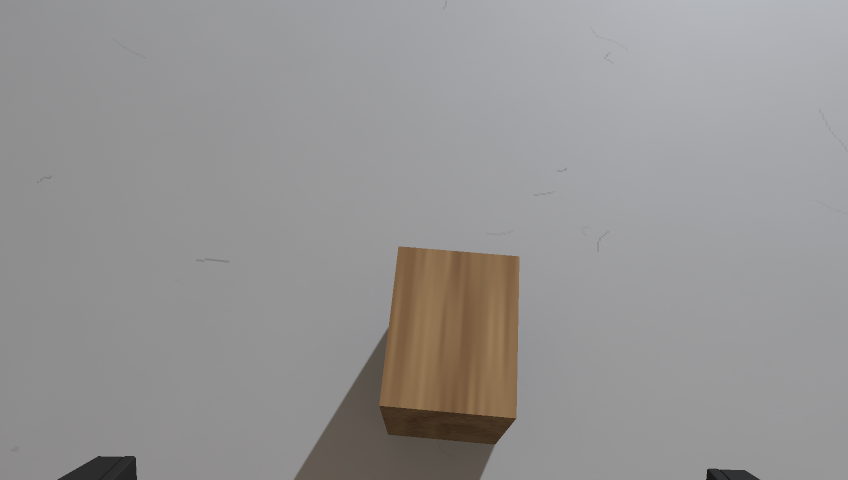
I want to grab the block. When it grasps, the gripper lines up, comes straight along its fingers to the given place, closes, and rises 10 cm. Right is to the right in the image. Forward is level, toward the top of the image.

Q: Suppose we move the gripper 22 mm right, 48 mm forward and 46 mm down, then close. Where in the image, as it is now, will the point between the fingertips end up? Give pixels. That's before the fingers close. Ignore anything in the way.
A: (503, 301)

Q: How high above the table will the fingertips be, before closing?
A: 38 mm

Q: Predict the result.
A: It's held firmly, and lifts cleanly.

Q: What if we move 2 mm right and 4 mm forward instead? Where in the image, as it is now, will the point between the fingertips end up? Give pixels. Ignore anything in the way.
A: (435, 452)
